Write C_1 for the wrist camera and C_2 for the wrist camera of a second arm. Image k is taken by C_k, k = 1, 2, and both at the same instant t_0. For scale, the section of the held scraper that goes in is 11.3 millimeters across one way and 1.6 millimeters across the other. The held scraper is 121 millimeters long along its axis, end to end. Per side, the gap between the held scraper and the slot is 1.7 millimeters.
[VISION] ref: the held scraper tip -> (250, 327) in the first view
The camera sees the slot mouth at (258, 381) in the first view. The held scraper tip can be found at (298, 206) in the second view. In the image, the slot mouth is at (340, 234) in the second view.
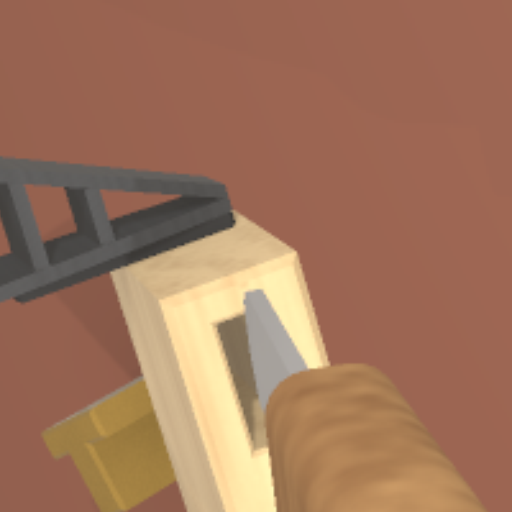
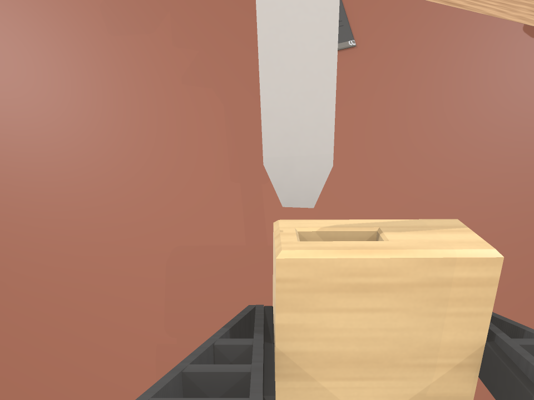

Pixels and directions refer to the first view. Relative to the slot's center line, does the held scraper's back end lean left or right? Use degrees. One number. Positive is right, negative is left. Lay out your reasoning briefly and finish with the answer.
Tip at (250, 327)
50 mm back along its center line: (332, 487)
If it were straight, that would be at (429, 481)
The difference has a component of 94.3 px left
At about 12.91 px/mm, that's 94.3 / 12.91 = 7.3 mm
Its back end leans asin(7.3 / 50) = 8° that way, so its tip points right
Answer: -8

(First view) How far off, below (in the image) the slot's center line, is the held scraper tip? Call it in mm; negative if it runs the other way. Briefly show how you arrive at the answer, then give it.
Tip at (250, 327), slot at (258, 381)
Gap along the axis ≈ 5.3 mm
Pushed straight in, it lands at (237, 315)
Its miss has a component of 67.2 px up in the image
Scale that way ≈ 9.34 px/mm
Offset = 67.2 / 9.34 = 7.2 mm
Answer: -7.2

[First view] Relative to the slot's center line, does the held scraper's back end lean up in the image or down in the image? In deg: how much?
0°

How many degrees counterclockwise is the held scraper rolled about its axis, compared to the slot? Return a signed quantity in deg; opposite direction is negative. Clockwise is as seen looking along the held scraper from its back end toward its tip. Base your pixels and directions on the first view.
-9

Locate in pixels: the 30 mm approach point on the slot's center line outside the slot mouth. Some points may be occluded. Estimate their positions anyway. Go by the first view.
(350, 468)

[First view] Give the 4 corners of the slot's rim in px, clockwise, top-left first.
(216, 325), (261, 309), (300, 436), (256, 452)

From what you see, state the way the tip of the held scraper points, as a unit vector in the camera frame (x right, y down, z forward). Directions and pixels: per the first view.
[-0.04, -0.21, 0.98]

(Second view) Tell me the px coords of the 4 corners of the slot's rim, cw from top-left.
(297, 228), (377, 228), (385, 239), (300, 240)

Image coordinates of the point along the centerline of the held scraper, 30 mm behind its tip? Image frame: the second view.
(297, 15)

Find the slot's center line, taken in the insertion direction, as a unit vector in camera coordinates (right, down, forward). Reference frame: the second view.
[0.00, 0.95, 0.32]

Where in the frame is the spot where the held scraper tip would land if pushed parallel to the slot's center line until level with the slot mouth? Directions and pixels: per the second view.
(297, 234)

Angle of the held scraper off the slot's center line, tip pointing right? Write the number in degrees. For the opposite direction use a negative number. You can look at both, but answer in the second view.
1
